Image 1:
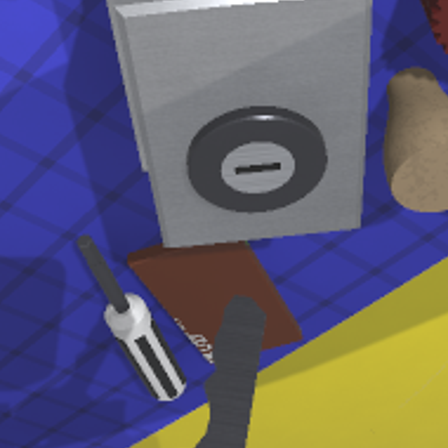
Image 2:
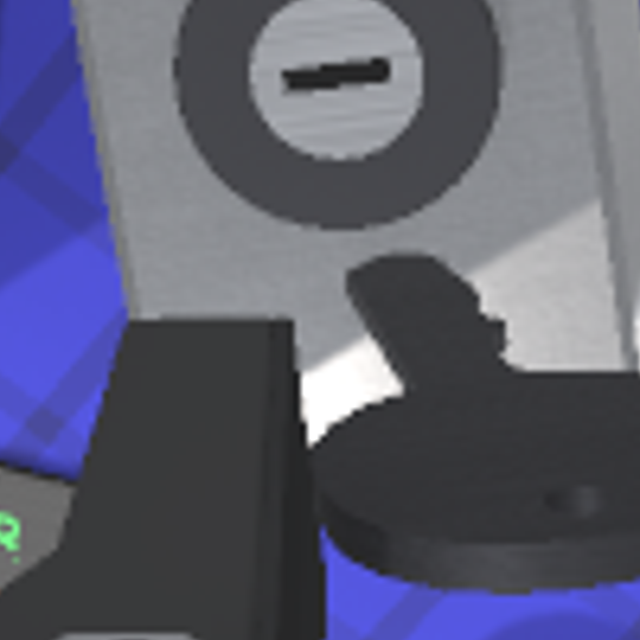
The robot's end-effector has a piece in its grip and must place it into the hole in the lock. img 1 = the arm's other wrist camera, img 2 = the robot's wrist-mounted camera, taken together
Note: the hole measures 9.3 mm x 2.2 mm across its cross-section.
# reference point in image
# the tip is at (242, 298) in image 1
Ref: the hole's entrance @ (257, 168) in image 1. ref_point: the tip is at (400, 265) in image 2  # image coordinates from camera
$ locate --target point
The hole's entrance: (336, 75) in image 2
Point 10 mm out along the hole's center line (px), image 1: (262, 205)
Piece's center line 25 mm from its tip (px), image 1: (219, 430)
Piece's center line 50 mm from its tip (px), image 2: (582, 525)
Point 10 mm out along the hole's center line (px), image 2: (329, 106)
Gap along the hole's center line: 35.3 mm
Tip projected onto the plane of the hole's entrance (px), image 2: (412, 132)
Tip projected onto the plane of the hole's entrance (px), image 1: (227, 150)

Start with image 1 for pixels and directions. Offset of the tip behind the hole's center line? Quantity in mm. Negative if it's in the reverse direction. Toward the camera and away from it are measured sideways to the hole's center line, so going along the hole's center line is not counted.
-6.0

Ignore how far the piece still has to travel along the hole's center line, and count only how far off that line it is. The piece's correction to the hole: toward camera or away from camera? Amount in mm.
Away from camera, 6.0 mm.

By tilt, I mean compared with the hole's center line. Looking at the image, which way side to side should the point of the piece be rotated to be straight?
Left

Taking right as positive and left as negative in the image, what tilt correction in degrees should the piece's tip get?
-13°

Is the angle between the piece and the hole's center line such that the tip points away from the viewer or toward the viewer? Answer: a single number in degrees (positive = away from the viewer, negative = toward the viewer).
0

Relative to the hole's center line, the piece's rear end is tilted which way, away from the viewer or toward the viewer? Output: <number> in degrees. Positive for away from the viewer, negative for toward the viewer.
0

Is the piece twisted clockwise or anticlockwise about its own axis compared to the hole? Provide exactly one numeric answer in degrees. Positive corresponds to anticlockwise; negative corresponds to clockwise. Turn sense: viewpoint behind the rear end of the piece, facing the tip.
-5

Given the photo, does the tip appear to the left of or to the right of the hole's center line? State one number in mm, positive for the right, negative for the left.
-5.6

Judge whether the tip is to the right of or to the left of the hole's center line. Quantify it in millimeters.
Left, 5.6 mm

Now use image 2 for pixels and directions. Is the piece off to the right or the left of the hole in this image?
The right

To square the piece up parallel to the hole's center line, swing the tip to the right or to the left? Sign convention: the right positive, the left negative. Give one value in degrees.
12

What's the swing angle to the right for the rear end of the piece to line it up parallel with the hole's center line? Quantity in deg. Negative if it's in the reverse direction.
-12
